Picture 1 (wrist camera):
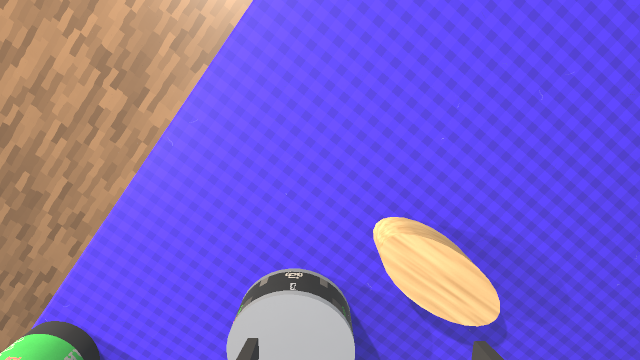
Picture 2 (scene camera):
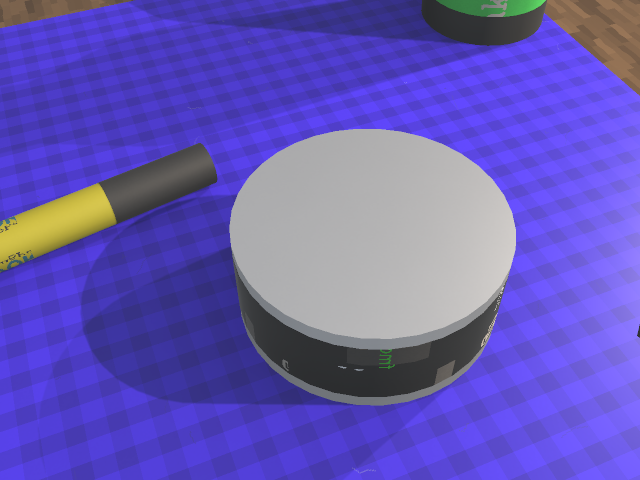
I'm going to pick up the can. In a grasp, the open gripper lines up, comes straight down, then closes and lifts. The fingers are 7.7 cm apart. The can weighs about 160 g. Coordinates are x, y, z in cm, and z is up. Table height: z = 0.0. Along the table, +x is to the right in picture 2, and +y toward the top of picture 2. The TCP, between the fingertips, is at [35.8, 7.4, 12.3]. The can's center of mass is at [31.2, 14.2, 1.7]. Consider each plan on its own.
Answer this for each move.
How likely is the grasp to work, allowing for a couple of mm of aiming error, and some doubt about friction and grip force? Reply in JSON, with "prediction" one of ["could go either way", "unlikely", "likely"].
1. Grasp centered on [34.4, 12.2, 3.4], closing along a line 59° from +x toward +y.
{"prediction": "unlikely"}
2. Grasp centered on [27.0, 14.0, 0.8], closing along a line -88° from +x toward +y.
{"prediction": "unlikely"}
